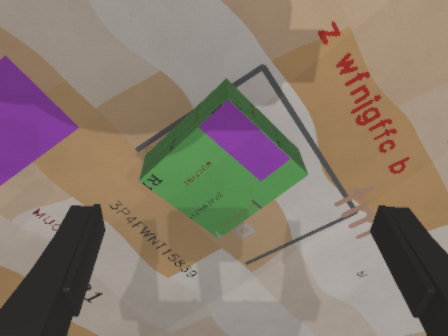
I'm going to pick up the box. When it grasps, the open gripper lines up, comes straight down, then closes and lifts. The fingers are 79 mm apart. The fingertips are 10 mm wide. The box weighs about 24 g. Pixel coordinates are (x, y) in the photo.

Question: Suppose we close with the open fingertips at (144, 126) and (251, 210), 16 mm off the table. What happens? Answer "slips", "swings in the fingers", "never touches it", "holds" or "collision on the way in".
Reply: holds
